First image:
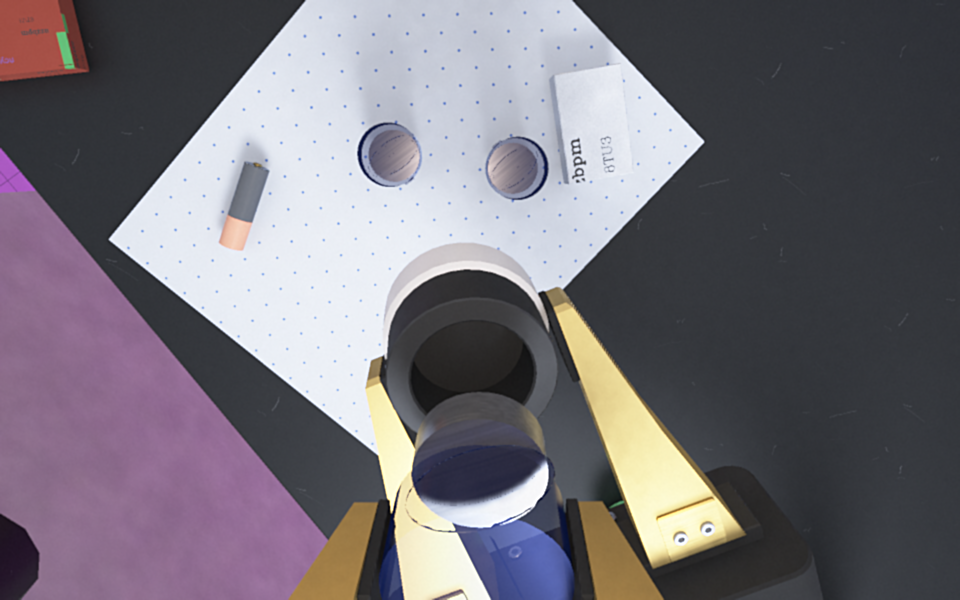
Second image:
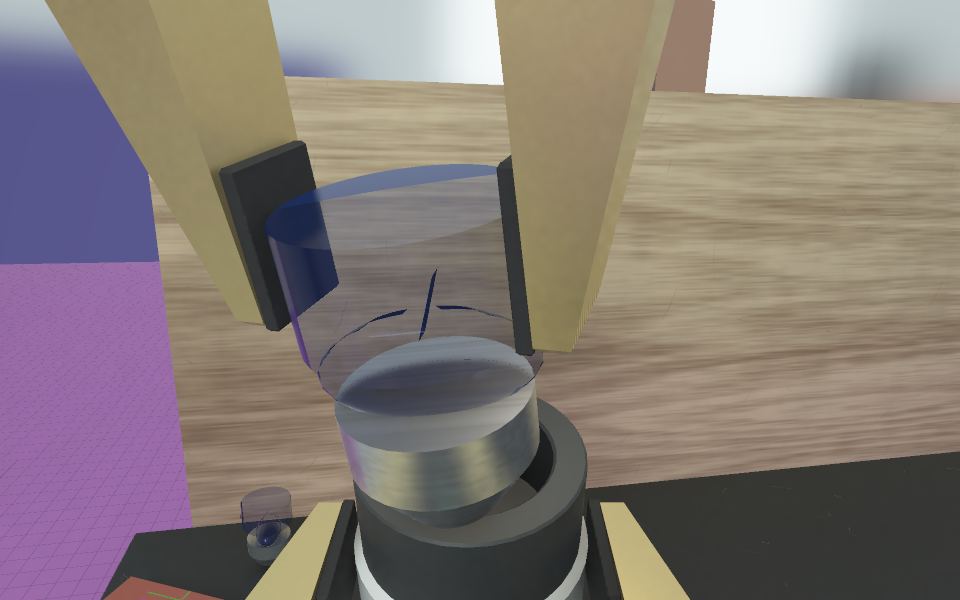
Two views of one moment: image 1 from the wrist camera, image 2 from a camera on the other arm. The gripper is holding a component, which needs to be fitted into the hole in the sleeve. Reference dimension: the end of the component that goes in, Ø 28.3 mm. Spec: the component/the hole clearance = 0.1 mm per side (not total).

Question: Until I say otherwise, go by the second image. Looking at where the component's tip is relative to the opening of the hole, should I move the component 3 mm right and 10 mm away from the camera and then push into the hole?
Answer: No. Tilt the component's back end 6 degrees right and 2 degrees toward the camera, pivoting on its leading end. Then make that move, and push it straight in.
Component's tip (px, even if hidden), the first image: (481, 419)
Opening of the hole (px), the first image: (473, 377)
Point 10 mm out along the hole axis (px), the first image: (477, 402)
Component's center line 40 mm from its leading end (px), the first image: (477, 554)
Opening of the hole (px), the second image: (470, 450)
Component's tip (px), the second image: (453, 490)
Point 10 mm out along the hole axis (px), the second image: (469, 403)
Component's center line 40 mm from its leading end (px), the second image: (410, 251)
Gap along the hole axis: 1 mm
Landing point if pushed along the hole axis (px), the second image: (453, 496)
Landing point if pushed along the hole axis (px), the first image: (480, 416)

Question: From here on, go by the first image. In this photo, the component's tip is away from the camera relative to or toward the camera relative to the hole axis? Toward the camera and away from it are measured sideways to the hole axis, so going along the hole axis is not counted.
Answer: Away

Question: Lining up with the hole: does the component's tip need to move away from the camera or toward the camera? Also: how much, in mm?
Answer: Toward, 11 mm
